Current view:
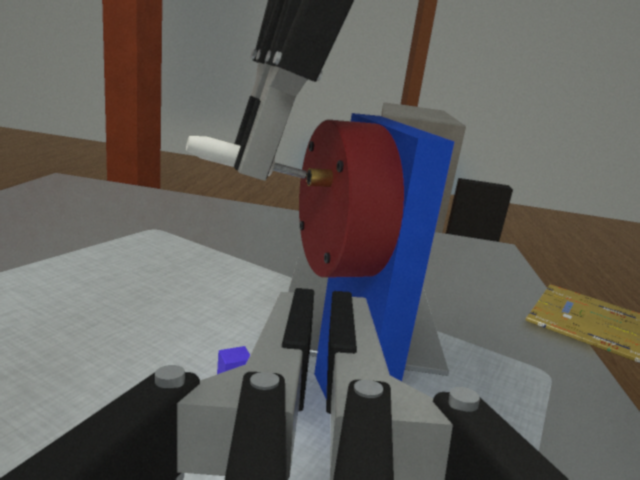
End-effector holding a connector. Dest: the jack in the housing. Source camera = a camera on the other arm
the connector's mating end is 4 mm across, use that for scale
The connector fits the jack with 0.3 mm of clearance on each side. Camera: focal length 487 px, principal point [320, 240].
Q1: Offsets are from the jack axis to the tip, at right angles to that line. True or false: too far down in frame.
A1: False

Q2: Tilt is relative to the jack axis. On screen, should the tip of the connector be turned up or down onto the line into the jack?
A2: up

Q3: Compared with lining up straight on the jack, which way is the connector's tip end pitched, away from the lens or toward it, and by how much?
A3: Away from the lens, 4°
